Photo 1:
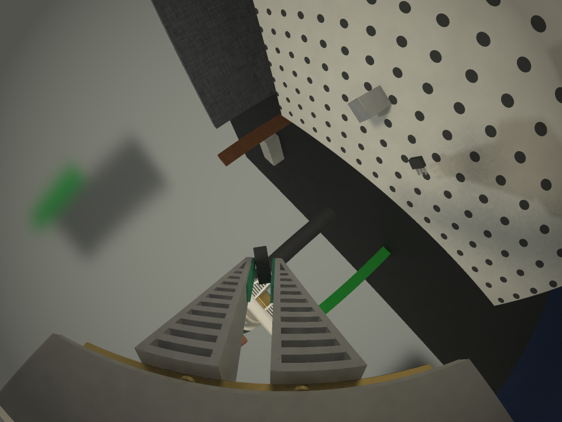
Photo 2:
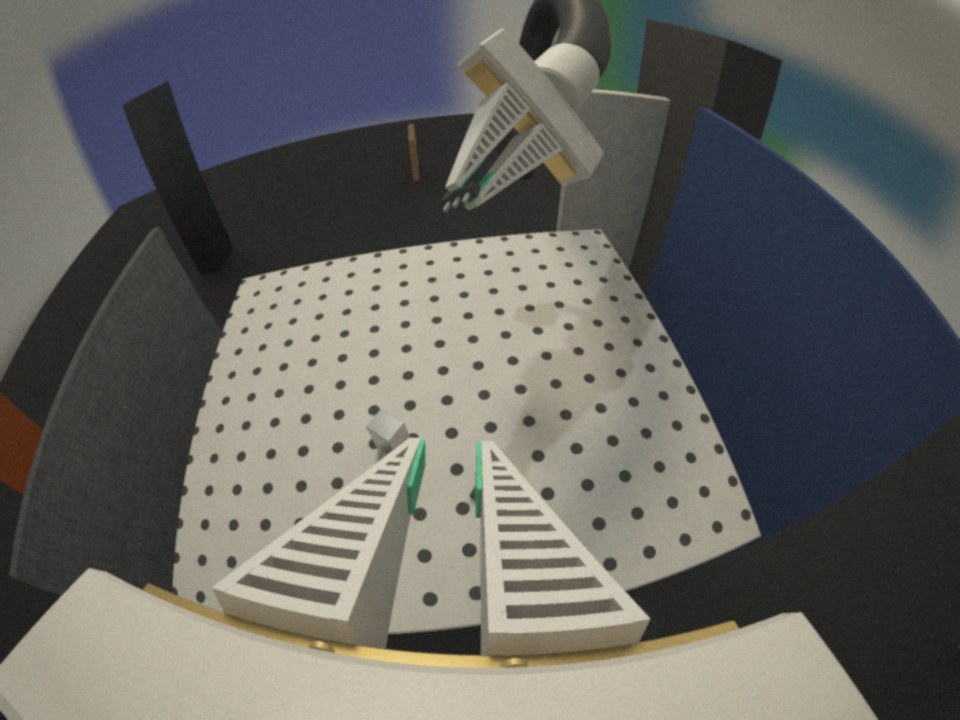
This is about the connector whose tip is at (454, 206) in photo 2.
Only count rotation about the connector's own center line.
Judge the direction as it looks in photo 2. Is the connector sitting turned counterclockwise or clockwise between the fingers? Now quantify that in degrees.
clockwise, 11 deg

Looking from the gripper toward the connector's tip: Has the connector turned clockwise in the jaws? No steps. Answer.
no

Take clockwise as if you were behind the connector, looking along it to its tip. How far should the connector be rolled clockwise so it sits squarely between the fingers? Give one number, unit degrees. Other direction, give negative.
+11

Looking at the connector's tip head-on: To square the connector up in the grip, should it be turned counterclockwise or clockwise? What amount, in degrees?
counterclockwise, 11 deg
